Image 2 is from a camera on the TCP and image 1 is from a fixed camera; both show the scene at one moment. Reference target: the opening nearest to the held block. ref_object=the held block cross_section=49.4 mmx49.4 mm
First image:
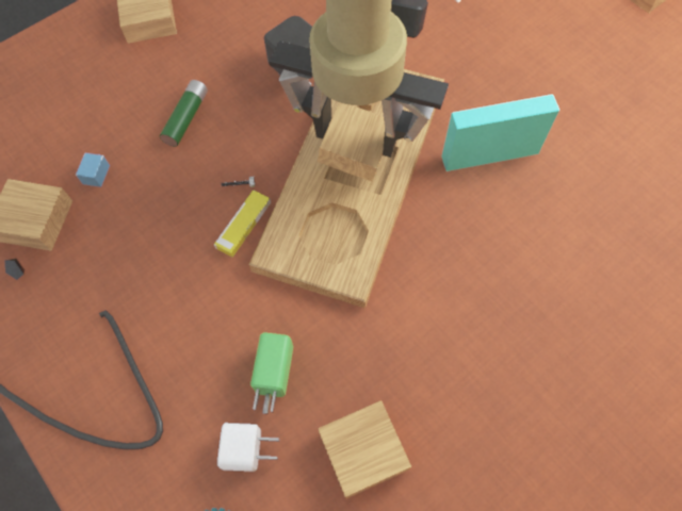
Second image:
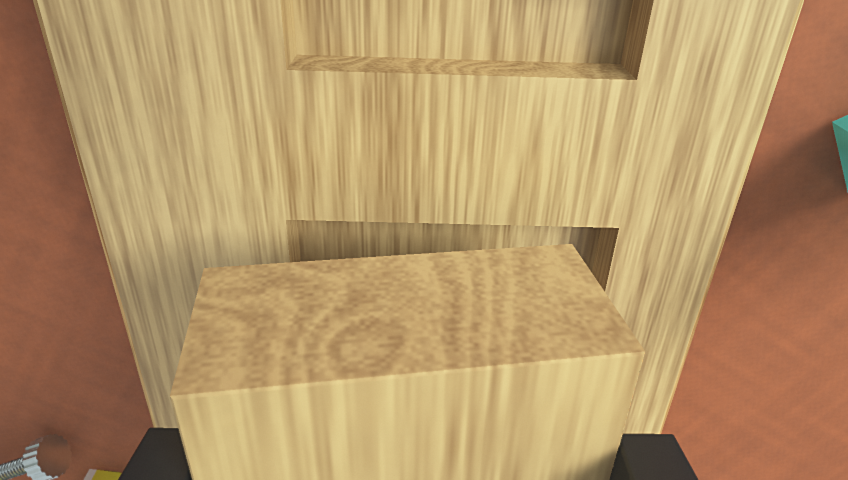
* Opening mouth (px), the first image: x=361, y=162
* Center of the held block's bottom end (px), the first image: x=354, y=148
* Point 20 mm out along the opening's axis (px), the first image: x=362, y=149
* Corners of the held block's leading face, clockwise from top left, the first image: x=336, y=116, x=389, y=135, x=372, y=182, x=317, y=161
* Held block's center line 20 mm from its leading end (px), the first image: x=357, y=135
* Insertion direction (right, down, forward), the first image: [0.02, 0.42, 0.91]
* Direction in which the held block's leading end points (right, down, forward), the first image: [-0.12, 0.37, 0.92]
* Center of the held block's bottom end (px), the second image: x=396, y=388
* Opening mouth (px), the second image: x=445, y=351
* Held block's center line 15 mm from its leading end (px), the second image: x=408, y=468
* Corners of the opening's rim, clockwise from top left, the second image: x=285, y=219, x=619, y=227, x=568, y=452, x=308, y=448
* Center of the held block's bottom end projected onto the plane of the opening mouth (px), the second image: x=398, y=335
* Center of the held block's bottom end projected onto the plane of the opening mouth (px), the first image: x=354, y=156

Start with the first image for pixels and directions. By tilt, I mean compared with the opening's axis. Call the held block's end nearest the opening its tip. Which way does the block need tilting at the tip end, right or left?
Right

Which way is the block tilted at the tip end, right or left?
Left

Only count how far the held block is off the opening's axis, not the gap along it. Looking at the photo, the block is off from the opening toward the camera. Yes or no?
No

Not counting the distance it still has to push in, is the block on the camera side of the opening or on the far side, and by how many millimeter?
On the far side, 6 mm.

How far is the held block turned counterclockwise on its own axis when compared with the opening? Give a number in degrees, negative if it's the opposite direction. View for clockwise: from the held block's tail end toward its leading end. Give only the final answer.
+0.5

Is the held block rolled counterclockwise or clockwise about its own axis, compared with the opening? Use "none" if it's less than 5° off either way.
none

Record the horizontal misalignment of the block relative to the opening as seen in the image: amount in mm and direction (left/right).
7 mm left

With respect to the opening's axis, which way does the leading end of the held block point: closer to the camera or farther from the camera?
Farther

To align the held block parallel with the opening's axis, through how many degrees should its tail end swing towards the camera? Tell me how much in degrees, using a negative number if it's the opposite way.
-2.9

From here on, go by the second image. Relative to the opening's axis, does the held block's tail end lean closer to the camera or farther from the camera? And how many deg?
Farther, 0.5°

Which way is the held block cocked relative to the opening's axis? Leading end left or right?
Left

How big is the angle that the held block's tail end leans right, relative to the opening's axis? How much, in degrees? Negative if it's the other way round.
+8.7
